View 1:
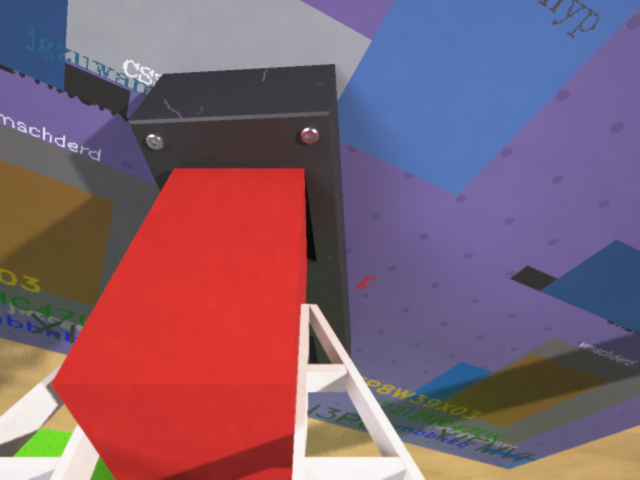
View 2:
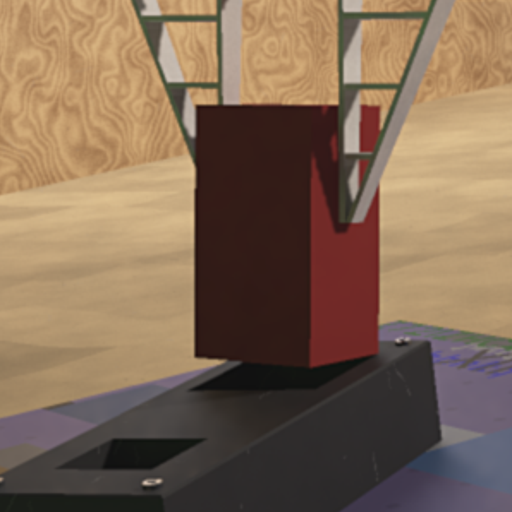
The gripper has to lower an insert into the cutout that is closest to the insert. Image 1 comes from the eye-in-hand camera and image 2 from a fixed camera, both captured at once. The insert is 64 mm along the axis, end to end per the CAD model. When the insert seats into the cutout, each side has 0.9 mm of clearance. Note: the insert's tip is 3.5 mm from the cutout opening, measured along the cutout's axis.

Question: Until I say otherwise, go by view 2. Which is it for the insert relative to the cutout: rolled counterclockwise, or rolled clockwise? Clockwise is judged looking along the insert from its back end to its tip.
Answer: Clockwise

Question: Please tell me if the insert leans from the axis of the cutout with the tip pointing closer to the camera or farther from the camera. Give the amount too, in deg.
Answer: 5 degrees closer

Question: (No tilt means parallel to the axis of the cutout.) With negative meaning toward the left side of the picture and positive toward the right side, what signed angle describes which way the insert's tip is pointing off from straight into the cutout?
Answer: -7°

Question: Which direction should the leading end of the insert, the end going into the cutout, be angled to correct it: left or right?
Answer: right

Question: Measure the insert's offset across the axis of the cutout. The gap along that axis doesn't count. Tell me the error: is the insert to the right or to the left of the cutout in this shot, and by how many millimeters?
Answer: To the right, 2 millimeters

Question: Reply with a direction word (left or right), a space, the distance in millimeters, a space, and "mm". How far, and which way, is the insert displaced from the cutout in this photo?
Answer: right 2 mm

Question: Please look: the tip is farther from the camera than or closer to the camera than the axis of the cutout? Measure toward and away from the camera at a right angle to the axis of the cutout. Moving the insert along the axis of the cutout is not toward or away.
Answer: Farther

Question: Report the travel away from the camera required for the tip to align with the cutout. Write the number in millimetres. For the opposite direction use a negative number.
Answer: -4
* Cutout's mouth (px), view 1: (251, 223)
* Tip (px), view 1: (246, 221)
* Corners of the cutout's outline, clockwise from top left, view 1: (174, 176), (304, 172), (316, 262), (209, 263)
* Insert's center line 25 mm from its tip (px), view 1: (232, 281)
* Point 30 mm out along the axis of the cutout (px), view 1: (230, 304)
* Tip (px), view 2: (287, 355)
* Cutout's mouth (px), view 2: (282, 372)
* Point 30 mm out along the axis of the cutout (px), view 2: (268, 257)
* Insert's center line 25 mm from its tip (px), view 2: (288, 258)
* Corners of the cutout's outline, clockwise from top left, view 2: (186, 391), (253, 357), (376, 354), (315, 389)
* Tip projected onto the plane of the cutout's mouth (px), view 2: (289, 368)
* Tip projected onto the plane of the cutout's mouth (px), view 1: (248, 213)

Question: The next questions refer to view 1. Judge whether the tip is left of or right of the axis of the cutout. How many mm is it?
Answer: 2 mm left

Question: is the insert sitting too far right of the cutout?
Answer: no

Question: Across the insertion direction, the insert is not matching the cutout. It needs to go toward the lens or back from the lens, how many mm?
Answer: Back from the lens, 4 mm.

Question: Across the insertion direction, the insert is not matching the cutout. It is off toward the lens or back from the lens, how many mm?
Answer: Toward the lens, 4 mm.

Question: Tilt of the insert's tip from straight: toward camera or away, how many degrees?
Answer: Away, 8°
